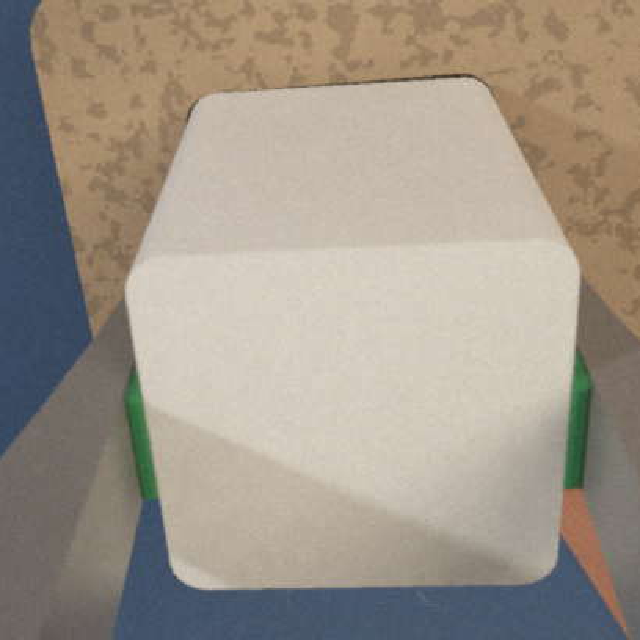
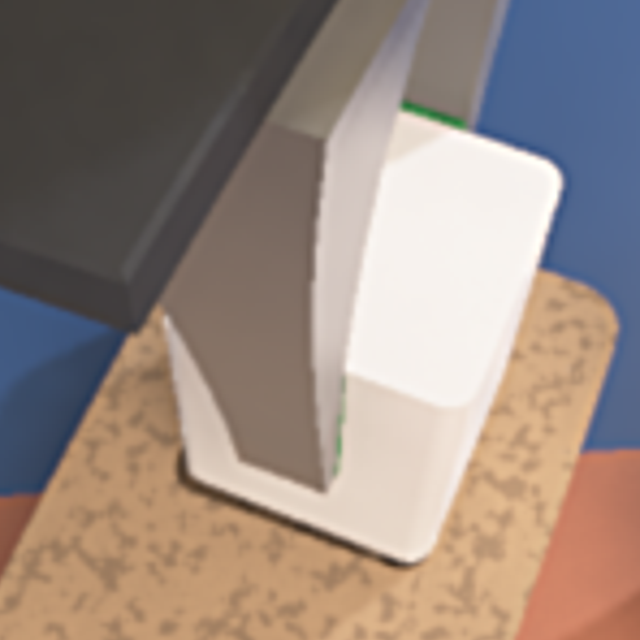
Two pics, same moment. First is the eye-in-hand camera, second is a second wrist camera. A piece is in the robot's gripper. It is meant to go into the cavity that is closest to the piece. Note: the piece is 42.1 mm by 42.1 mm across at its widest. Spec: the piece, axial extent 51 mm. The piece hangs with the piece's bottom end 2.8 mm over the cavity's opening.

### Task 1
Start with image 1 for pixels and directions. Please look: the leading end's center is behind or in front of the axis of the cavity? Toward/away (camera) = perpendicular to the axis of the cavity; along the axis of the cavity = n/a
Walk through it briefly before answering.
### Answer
Image 1: leading end at [345, 223], cavity at [344, 225]
Image 2: leading end at [349, 412], cavity at [340, 416]
Let g be the gap along the axis, d the offset away from image 1's camera, and s the offset to the right in image 1
s ≈ 0.0 mm
In image 1 it looks -0.2 mm out along the axis: 0.43 g + 0.9 d = -0.2
In image 2 it looks 1.5 mm across the axis (right is positive): -0.95 d - 0.32 s = 1.5
Solving: g = 2.8 mm, d = -1.6 mm
So: In front
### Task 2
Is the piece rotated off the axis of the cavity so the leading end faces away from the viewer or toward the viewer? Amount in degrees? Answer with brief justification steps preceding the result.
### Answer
If it were straight, the piece would be seen about 25° from end-on
It's seen about 25° from end-on
Its tail end leans 25 - 25 = 0°
So: 0 degrees
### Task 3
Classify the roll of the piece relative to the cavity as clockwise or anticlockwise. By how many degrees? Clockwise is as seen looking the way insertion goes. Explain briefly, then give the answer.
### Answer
Across its leading end, its midline runs from [204, 230] to [489, 216]
Matched to the cavity, that would run from [204, 232] to [489, 214]
So it's rolled about 1° clockwise
So: 1 degree clockwise
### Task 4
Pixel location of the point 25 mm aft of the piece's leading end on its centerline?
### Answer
[349, 307]
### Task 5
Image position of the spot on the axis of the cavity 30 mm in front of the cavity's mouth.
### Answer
[349, 329]
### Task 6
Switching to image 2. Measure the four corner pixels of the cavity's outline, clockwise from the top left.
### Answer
[269, 274], [505, 356], [420, 578], [164, 482]
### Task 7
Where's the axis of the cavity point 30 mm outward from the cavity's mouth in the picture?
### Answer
[347, 319]
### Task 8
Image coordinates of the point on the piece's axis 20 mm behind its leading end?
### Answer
[356, 349]
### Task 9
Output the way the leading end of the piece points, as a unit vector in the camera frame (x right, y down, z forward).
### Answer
[-0.01, 0.37, 0.93]
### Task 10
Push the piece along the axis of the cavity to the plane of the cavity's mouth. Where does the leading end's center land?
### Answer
[349, 419]
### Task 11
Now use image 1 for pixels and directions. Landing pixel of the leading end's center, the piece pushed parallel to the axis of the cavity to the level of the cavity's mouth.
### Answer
[344, 215]
